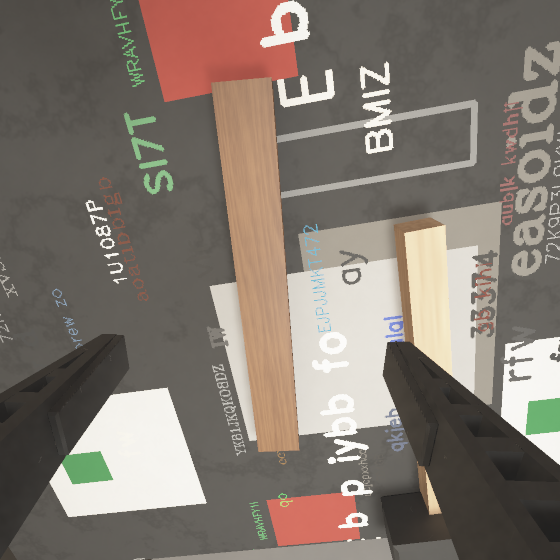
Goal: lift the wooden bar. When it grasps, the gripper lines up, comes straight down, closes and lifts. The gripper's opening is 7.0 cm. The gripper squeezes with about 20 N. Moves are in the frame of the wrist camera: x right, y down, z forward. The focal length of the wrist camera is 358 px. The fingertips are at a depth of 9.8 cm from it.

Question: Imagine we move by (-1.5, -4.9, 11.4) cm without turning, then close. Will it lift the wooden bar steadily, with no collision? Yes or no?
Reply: Yes

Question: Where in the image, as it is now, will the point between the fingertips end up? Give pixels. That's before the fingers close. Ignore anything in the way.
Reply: (243, 231)

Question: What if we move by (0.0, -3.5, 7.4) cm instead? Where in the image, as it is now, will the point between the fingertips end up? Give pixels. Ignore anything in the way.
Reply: (265, 248)

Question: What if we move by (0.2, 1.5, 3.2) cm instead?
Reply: (265, 379)

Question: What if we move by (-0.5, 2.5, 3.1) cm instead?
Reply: (248, 406)
